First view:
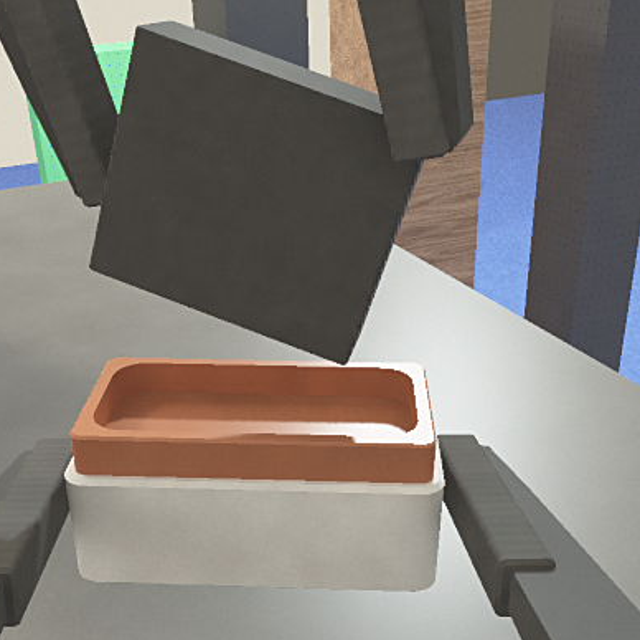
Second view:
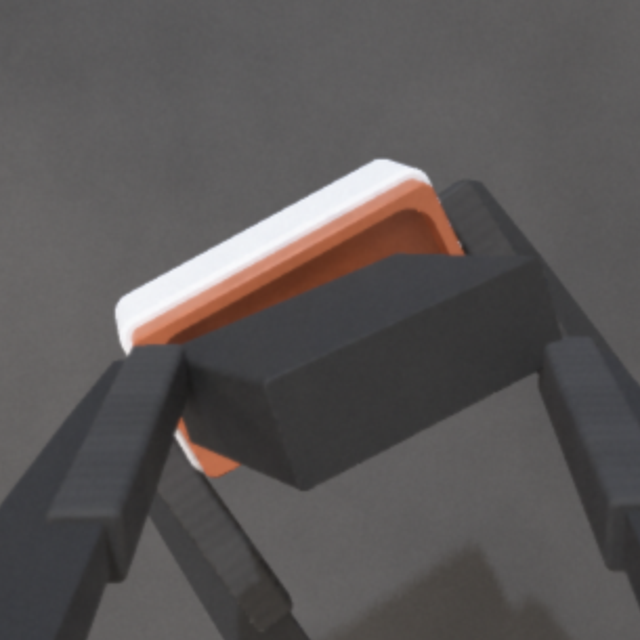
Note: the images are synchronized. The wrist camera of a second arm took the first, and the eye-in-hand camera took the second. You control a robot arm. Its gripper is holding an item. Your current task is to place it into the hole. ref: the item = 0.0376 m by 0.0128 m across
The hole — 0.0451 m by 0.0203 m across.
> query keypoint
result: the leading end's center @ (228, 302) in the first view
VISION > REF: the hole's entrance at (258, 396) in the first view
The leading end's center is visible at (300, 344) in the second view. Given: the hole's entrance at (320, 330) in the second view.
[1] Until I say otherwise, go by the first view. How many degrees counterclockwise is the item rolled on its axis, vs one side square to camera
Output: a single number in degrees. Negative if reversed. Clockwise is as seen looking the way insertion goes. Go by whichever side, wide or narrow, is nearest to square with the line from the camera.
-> -10.7

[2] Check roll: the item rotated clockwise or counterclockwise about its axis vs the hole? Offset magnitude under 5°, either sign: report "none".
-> Clockwise

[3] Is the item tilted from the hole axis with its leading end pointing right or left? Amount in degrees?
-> Left, 16.8°

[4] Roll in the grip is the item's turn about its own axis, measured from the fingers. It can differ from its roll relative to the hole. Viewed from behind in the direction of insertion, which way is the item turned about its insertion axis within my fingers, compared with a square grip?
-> Anticlockwise

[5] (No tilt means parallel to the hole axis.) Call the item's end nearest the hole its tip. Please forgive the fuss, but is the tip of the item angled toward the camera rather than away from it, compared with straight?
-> No

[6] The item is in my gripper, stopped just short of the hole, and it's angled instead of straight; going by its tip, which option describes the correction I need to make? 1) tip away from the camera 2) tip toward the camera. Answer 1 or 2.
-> 2

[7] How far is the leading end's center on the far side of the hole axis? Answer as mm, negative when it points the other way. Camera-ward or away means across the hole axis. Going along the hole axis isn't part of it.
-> +4

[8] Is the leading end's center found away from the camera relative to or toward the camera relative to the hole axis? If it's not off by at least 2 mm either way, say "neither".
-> Away

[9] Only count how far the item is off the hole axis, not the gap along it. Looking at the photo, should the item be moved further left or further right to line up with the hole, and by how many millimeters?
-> Further right, 4 mm

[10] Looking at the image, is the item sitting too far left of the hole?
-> Yes
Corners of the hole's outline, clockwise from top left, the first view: (119, 362), (411, 368), (420, 437), (85, 429)
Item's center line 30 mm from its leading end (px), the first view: (289, 89)
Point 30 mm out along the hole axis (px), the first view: (252, 189)
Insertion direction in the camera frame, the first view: [0.00, 0.87, 0.49]
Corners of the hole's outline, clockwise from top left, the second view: (149, 348), (422, 197), (478, 314), (217, 464)
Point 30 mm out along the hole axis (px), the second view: (372, 386)
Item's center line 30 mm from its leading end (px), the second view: (418, 365)
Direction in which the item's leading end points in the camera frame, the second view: [-0.51, -0.03, 0.86]
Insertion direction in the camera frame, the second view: [-0.27, -0.18, 0.94]
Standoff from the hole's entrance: 13 mm
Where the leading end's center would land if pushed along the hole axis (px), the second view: (283, 322)
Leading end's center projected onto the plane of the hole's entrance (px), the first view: (232, 383)

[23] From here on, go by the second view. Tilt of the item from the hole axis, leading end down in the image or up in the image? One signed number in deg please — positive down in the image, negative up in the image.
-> +7.6

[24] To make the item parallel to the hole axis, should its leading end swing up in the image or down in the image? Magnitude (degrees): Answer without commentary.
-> Up, 7.6°
